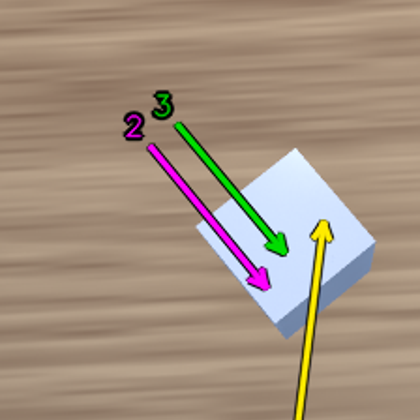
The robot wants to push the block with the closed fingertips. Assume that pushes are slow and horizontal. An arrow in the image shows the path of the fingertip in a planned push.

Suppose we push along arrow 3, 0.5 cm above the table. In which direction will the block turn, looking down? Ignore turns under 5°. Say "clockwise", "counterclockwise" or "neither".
neither
